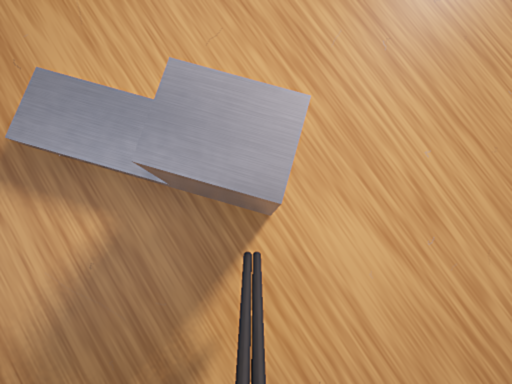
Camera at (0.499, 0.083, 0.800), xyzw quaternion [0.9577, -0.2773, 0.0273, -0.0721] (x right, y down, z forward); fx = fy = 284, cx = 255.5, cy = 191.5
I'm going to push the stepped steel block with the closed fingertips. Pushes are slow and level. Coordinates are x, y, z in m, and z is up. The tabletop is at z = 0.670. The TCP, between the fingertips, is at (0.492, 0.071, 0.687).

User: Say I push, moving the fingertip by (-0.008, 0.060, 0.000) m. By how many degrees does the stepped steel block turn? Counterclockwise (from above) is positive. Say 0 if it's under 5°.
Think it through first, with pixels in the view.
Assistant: The push goes from (252, 272) to (157, 154).
In the view, it goes mostly up.
The center of mass is at (193, 144).
The push's line passes left of the center of mass.
Pushing up, left of the center of mass, turns it clockwise.
Answer: -13
